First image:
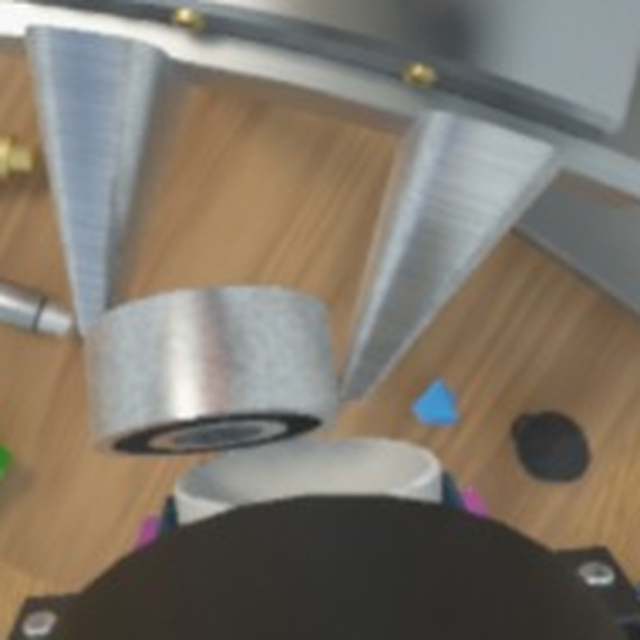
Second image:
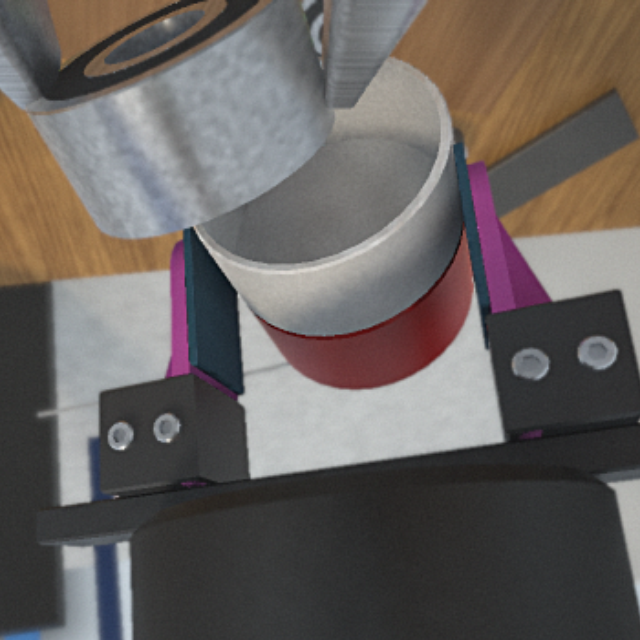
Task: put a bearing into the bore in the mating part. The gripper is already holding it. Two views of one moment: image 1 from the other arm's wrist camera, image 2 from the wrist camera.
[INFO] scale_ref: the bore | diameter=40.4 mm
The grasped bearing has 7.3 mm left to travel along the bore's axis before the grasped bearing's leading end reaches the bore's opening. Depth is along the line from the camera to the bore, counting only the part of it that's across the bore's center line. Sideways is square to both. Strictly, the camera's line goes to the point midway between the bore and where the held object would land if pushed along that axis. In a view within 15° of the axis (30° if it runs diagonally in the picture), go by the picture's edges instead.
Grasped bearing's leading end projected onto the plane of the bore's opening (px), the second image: (230, 194)
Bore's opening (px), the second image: (310, 155)
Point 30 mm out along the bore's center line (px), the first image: (292, 282)
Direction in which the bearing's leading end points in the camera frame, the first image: [0.13, 0.99, -0.04]
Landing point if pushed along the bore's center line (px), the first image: (222, 480)
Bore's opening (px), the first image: (306, 468)

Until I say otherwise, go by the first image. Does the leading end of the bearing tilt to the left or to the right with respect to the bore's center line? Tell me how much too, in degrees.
1° right

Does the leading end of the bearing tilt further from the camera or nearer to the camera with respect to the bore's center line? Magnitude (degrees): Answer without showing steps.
21° nearer

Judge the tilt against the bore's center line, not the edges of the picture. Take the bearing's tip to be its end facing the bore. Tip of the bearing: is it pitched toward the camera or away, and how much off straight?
Toward, 21°
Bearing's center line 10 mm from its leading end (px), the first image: (210, 374)
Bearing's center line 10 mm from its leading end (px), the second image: (180, 95)
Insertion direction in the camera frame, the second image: [0.32, 0.37, 0.87]

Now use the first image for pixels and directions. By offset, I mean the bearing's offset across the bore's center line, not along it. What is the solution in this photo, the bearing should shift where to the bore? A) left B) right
B
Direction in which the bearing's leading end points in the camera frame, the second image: [0.35, 0.67, 0.66]
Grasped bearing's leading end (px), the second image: (210, 161)

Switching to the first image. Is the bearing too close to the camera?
Yes.

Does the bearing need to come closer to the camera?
No.
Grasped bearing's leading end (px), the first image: (217, 436)
